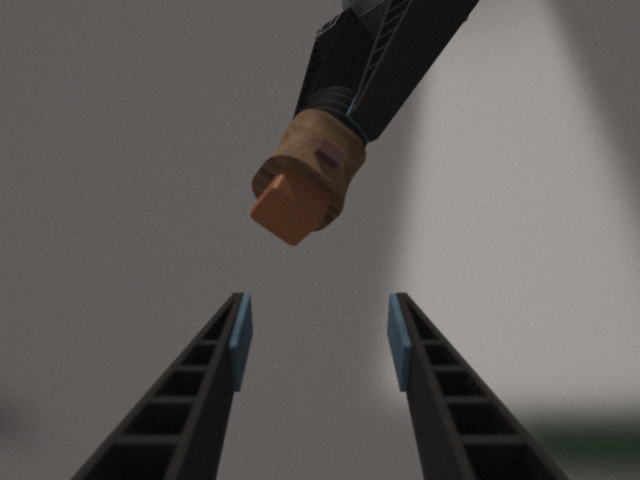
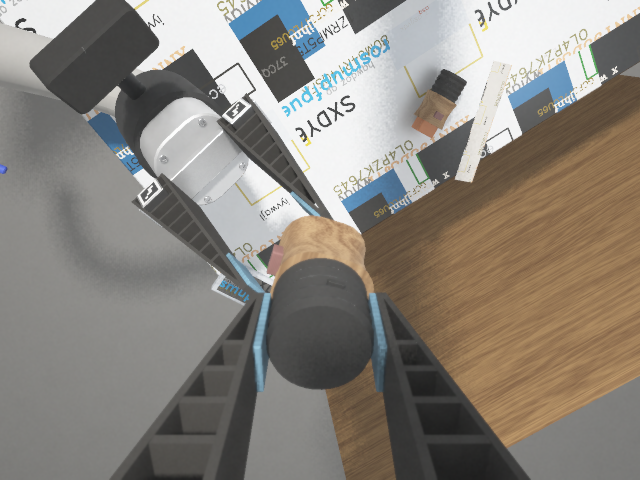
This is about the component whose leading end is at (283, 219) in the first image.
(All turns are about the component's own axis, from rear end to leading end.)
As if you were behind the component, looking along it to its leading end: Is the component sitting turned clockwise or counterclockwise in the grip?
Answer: clockwise
